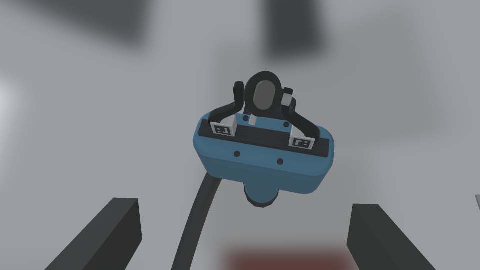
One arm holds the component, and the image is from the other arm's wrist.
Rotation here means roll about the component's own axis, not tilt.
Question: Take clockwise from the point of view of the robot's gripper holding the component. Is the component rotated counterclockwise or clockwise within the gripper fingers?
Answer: counterclockwise
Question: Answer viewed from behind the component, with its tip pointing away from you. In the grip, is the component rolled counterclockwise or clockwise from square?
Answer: counterclockwise
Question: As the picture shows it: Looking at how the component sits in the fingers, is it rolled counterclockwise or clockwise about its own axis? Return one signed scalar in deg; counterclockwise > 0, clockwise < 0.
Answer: -7
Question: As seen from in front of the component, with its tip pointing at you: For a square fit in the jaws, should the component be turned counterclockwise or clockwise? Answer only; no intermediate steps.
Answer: counterclockwise
